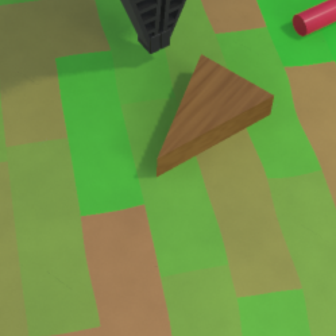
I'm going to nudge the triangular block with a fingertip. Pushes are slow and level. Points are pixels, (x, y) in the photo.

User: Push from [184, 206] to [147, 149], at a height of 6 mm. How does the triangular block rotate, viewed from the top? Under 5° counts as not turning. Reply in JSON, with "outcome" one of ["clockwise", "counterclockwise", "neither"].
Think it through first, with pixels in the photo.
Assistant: In the photo, it goes mostly up.
The center of mass is at [210, 110].
The push's line passes left of the center of mass.
Pushing up, left of the center of mass, turns it clockwise.
Answer: {"outcome": "clockwise"}
